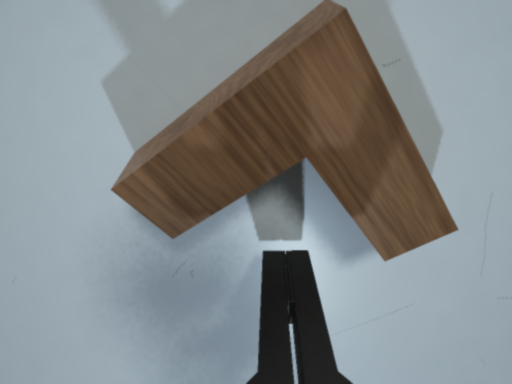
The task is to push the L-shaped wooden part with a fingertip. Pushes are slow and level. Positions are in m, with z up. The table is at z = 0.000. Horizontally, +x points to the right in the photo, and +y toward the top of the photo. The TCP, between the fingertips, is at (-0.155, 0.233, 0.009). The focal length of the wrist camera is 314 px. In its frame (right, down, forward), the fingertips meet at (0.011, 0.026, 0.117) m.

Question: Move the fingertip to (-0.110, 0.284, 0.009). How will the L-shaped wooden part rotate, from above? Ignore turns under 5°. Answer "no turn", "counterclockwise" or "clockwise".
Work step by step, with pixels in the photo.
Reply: The push goes from (284, 262) to (456, 140).
In the photo, it goes mostly right.
The center of mass is at (299, 151).
The push's line passes below the center of mass.
Pushing right, below the center of mass, turns it counterclockwise.
Answer: counterclockwise
